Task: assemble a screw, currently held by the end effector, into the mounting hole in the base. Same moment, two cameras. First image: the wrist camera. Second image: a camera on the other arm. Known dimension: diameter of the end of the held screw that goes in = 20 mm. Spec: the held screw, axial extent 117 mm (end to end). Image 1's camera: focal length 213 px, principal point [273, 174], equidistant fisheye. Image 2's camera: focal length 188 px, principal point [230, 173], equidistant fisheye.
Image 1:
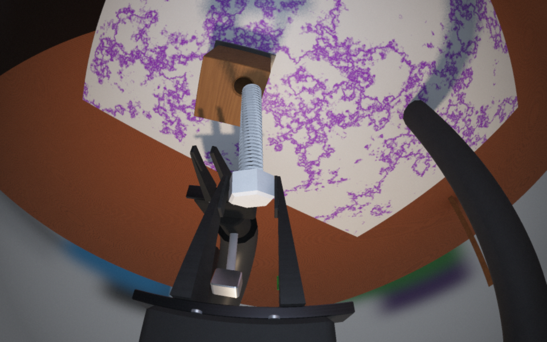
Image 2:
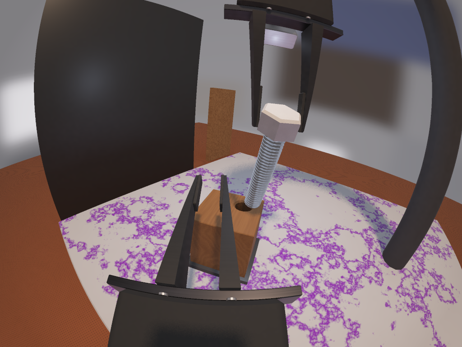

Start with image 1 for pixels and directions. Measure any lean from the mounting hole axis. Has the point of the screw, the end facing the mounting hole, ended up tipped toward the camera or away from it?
Toward the camera

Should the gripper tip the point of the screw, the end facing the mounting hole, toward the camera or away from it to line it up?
Away from it

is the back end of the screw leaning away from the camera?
yes

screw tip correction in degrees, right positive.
9

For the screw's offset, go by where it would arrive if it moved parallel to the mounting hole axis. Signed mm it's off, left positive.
-9.5 mm
